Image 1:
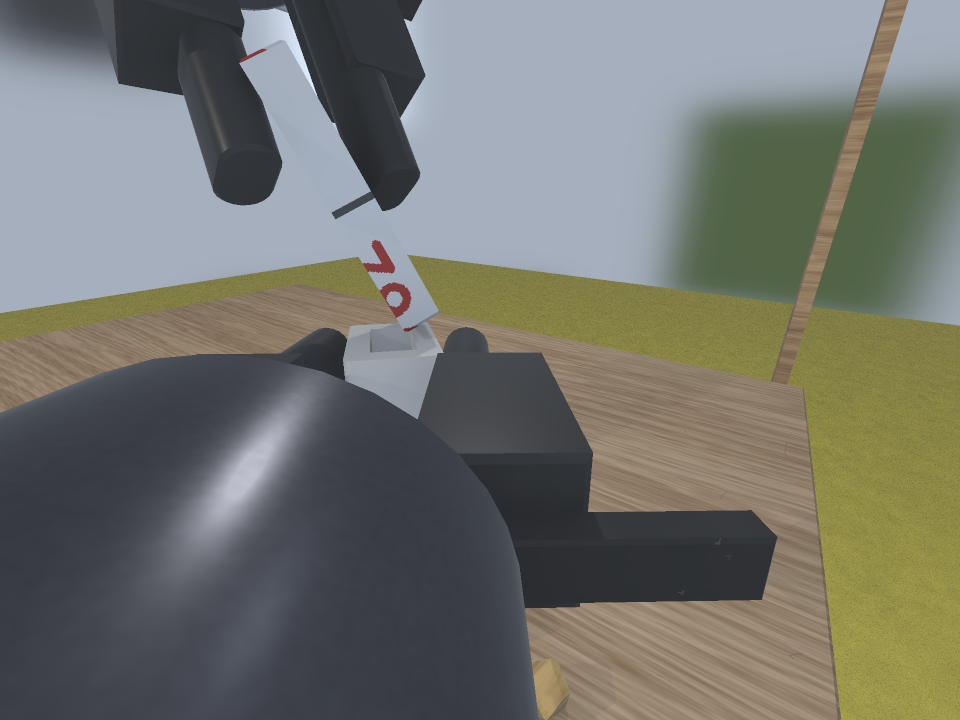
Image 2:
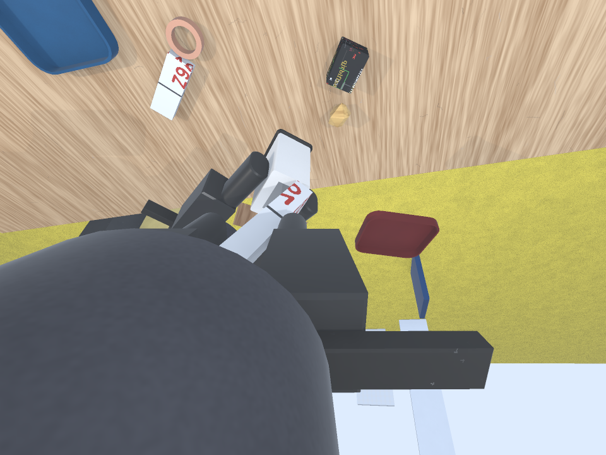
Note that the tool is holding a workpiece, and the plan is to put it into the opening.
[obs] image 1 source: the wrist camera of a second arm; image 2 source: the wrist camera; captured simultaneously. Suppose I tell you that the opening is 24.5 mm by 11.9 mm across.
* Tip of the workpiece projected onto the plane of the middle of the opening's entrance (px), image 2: (297, 195)
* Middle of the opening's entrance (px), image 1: (392, 338)
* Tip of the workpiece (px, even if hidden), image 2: (296, 199)
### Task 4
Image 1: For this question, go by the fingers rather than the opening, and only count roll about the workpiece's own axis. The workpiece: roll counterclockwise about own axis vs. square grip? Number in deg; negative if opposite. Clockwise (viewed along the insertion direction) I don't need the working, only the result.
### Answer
-30
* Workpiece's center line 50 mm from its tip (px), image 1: (319, 151)
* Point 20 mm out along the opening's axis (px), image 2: (275, 222)
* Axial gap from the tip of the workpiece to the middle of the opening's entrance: 4 mm
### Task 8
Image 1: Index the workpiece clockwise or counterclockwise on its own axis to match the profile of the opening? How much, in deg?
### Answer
Clockwise, 3°
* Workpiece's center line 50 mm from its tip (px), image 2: (249, 245)
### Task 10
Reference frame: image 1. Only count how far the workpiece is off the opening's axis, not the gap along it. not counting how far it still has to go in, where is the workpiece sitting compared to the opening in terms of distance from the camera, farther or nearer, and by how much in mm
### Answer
farther, 9 mm
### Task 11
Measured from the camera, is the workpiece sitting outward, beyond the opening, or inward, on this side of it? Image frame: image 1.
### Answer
Outward
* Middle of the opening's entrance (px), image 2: (278, 198)
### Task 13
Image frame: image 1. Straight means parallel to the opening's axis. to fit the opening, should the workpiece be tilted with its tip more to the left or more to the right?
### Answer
left
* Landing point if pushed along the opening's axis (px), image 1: (418, 329)
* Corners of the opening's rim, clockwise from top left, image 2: (278, 181), (296, 189), (279, 214), (262, 207)
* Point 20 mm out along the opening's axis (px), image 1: (387, 266)
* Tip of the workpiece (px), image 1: (417, 316)
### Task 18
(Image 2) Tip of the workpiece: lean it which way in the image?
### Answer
Left
